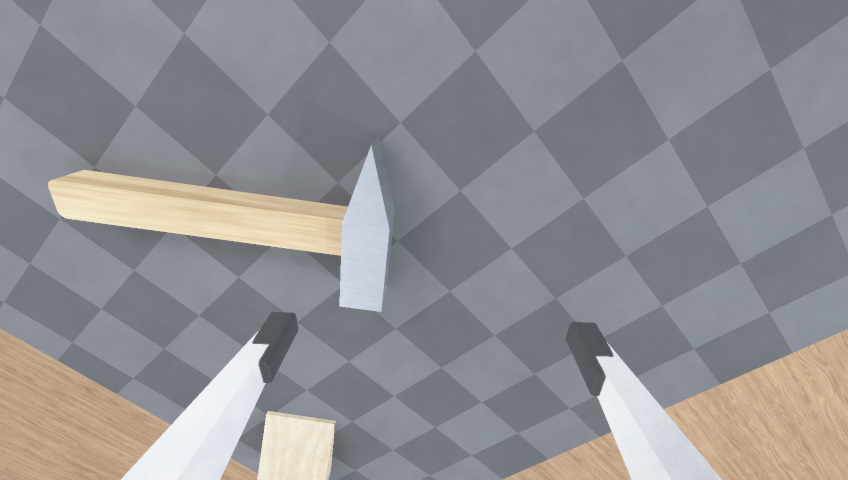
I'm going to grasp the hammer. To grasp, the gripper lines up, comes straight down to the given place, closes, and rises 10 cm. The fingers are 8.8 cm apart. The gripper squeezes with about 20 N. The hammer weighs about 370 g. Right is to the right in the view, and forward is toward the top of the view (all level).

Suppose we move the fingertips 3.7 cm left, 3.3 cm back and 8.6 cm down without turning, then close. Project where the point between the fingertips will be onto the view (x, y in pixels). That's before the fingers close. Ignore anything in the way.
[371, 269]

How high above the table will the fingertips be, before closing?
0.8 cm

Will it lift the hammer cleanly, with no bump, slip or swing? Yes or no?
Yes

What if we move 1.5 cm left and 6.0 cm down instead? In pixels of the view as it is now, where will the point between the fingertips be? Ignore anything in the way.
[402, 241]

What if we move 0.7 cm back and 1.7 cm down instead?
[431, 310]

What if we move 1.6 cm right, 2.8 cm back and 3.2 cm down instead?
[467, 328]

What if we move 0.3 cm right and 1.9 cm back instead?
[438, 368]

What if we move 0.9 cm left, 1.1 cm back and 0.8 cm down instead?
[406, 333]

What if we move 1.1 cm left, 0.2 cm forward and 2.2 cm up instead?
[388, 372]
